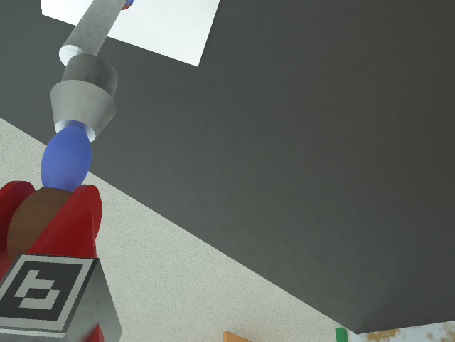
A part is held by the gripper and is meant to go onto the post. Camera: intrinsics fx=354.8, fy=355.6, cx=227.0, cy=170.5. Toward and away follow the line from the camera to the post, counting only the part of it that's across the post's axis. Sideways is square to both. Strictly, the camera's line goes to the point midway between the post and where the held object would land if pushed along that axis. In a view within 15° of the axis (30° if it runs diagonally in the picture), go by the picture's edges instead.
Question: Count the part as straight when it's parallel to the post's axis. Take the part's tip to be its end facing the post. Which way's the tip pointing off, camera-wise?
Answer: Toward the camera.
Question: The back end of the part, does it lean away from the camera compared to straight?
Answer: Yes
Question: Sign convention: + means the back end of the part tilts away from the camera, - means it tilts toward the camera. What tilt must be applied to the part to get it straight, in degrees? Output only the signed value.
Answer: -3.5
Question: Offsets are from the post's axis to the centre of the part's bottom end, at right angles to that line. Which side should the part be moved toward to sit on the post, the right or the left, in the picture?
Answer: left
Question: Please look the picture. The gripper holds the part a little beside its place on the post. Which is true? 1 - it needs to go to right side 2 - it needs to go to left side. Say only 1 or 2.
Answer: 2
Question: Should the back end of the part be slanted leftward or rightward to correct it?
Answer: It should be slanted leftward.
